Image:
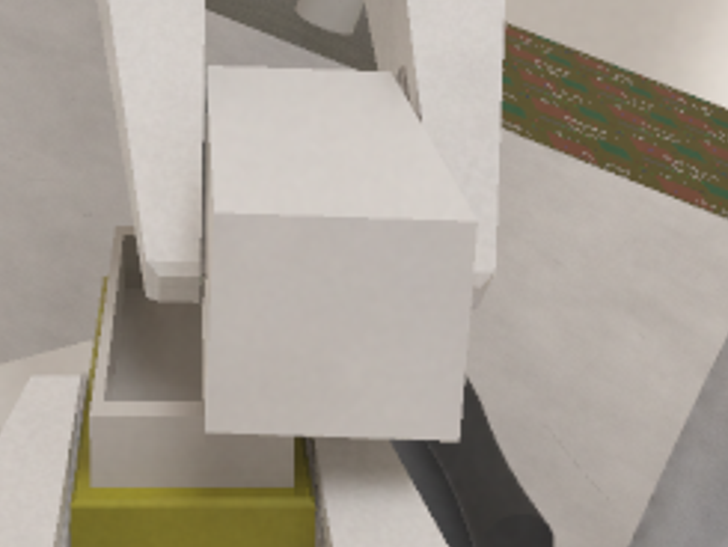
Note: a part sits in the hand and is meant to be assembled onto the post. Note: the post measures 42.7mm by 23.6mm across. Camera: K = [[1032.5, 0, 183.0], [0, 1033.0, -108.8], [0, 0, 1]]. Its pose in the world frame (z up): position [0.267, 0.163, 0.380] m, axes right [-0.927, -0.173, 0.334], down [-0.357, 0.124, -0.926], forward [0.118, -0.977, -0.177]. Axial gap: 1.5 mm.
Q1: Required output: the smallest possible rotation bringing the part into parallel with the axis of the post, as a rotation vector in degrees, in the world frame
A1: [-2, 2, 1]
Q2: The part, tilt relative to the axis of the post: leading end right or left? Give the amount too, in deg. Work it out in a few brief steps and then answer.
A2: Leading end at (307, 316)
20 mm back along its center line: (315, 171)
If it were straight, that would be at (310, 173)
The difference has a component of 6.0 px right
At about 7.95 px/mm, that's 6.0 / 7.95 = 0.8 mm
Its back end leans asin(0.8 / 20) = 2° that way, so its leading end points left
=> Left, 2 degrees
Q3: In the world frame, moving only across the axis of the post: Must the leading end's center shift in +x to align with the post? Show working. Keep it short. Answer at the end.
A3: Move right ≈ -15.3 mm, along [-0.93, -0.11, 0.34]
Move away from the camera ≈ 3.6 mm, along [0.12, -0.99, 0.03]
x: -15.3 × -0.93 + 3.6 × 0.12 = 14.7 mm
=> Yes
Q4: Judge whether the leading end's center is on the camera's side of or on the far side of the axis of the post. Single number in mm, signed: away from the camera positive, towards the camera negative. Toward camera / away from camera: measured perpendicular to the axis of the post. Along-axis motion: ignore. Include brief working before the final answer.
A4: Leading end at (307, 316), post at (191, 306)
Gap along the axis ≈ 1.5 mm
Pushed straight on, it lands at (307, 326)
Its miss has a component of 16.2 px towards the camera
Scale that way ≈ 4.48 px/mm
Offset = 16.2 / 4.48 = 3.6 mm
=> -3.6
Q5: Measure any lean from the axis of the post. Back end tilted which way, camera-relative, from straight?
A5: Away from the camera.
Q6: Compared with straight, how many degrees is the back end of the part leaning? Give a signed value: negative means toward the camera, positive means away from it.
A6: +2°
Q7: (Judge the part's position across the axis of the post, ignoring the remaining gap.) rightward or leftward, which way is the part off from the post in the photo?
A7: rightward
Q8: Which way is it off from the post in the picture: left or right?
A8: Right
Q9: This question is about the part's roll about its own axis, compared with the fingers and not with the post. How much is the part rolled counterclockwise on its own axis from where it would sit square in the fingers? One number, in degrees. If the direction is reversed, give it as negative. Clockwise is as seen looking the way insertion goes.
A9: 0
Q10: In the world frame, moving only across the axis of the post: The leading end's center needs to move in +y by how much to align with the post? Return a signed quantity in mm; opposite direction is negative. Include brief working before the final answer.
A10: Move right ≈ -15.3 mm, along [-0.93, -0.11, 0.34]
Move away from the camera ≈ 3.6 mm, along [0.12, -0.99, 0.03]
y: -15.3 × -0.11 + 3.6 × -0.99 = -1.9 mm
=> -1.9
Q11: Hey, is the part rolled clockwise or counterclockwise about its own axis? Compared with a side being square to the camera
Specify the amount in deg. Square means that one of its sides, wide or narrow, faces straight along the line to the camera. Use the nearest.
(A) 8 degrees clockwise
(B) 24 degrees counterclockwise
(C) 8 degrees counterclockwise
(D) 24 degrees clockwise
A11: C
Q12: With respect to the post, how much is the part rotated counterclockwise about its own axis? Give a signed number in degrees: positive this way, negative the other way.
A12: 0
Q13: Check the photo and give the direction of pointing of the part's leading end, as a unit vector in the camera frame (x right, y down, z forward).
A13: [-0.03, 0.99, 0.16]
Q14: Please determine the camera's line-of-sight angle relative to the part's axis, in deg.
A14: 59 degrees
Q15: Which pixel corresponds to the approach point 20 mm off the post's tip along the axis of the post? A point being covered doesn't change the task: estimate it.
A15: (190, 168)
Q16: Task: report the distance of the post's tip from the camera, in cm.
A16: 15.0 cm
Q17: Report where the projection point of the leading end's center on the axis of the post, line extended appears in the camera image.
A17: (191, 296)
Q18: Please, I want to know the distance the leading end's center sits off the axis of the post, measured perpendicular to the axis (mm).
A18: 15.7 mm
